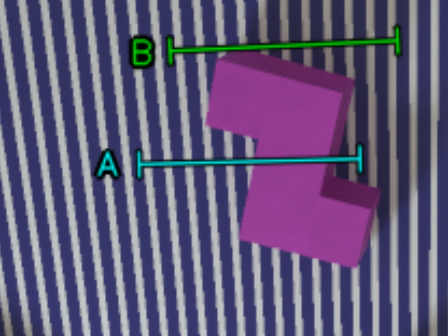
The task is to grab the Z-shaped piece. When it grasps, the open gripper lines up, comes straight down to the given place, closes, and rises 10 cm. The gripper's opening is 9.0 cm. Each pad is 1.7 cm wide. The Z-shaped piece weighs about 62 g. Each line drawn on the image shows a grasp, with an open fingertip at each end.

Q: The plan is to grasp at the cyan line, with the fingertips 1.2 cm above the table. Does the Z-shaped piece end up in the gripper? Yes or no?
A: Yes
